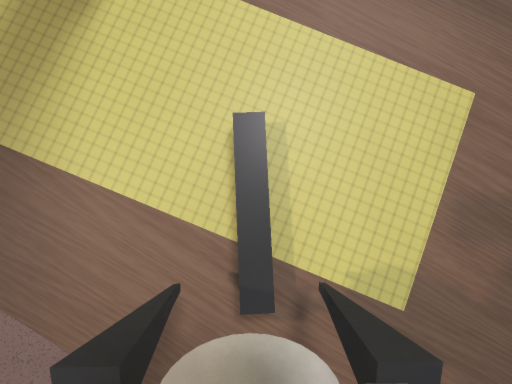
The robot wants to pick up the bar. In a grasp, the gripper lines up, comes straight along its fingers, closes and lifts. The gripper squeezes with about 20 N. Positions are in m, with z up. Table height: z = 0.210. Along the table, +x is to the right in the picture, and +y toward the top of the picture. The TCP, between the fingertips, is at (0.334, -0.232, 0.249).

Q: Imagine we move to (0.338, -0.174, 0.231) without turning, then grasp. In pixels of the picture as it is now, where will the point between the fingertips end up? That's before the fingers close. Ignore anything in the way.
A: (255, 202)

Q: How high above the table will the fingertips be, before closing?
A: 0.021 m

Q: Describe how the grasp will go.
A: It's held firmly, and lifts cleanly.

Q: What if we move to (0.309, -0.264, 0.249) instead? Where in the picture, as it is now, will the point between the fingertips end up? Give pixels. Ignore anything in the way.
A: (211, 335)

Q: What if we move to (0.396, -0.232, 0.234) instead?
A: (331, 280)
